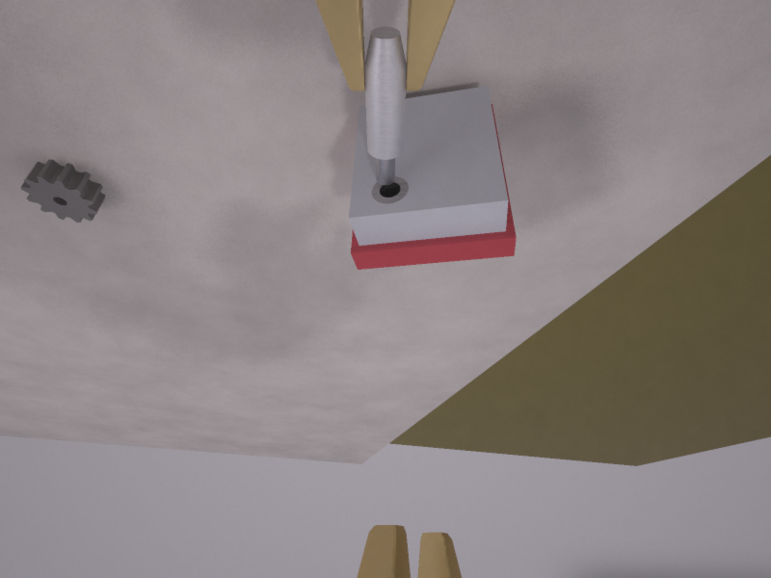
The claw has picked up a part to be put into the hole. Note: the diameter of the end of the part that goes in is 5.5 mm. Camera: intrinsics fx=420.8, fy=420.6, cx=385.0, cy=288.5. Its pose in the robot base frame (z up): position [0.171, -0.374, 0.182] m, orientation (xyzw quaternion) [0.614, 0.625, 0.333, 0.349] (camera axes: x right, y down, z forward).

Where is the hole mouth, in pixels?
(390, 189)
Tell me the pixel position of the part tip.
(385, 181)
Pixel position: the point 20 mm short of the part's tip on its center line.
(385, 118)
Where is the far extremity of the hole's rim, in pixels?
(388, 182)
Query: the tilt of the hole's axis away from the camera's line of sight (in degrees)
47
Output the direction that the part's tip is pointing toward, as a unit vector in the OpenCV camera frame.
[0.00, 0.60, 0.80]
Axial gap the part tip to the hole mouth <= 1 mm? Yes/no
yes
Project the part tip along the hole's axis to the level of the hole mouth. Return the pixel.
(385, 182)
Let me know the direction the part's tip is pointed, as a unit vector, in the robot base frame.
[1.00, 0.01, 0.08]
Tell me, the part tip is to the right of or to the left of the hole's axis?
left
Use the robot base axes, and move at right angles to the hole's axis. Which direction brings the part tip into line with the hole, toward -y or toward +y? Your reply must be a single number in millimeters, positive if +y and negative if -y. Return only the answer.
1
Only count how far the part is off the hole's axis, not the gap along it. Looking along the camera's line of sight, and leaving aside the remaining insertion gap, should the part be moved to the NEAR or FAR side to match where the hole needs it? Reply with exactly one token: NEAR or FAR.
NEAR
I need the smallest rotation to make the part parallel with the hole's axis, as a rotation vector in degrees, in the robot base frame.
[-1, 5, 11]
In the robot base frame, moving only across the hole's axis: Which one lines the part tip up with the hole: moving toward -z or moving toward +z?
+z
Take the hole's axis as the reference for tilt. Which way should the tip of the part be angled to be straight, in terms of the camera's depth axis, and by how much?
Away from the camera, 3°
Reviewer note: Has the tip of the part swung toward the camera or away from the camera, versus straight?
The tip has swung 3° toward the camera.
